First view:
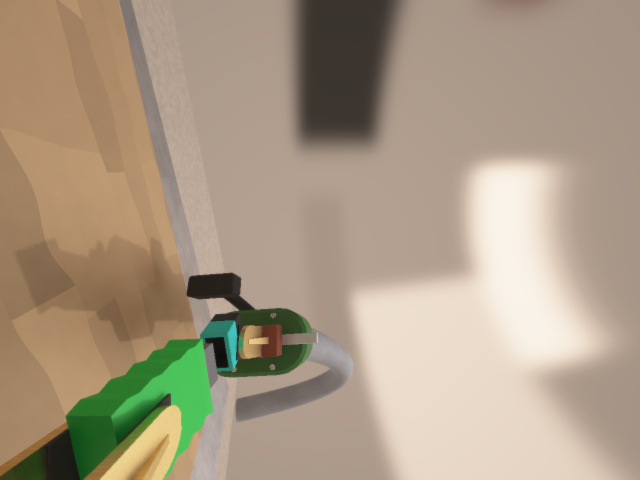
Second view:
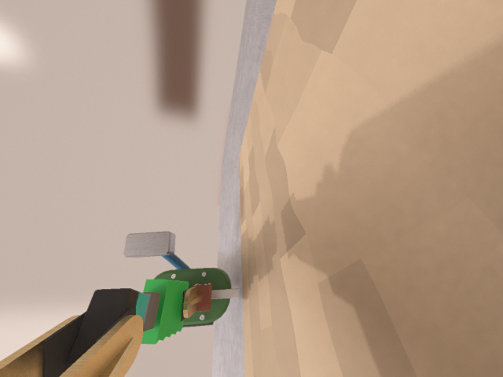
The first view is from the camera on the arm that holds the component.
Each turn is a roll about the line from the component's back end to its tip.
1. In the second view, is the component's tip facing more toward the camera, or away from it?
toward
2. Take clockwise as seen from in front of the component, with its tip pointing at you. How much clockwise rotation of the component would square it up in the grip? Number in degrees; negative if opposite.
-4
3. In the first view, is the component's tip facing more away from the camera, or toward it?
away
